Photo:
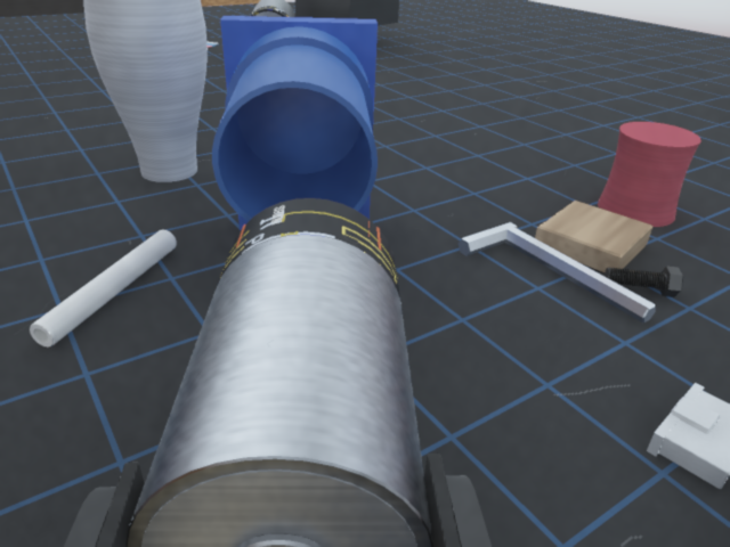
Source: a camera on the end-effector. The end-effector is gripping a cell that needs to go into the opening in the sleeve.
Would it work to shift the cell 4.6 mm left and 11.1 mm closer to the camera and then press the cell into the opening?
No. Swing the cell's rear end 3° right, pivoting on its tip. Then make that move, and slide it straight in.
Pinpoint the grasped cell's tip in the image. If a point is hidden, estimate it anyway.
(312, 274)
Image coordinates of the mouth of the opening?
(295, 164)
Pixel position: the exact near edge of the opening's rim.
(298, 87)
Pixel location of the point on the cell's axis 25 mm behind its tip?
(304, 354)
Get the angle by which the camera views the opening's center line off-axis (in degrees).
22
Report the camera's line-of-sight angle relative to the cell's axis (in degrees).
31
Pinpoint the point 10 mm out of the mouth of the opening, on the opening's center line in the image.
(294, 182)
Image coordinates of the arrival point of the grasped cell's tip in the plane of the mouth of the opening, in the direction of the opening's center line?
(313, 209)
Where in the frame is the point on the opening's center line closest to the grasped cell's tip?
(290, 223)
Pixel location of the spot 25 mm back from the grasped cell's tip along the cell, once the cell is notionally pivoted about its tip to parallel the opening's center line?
(311, 357)
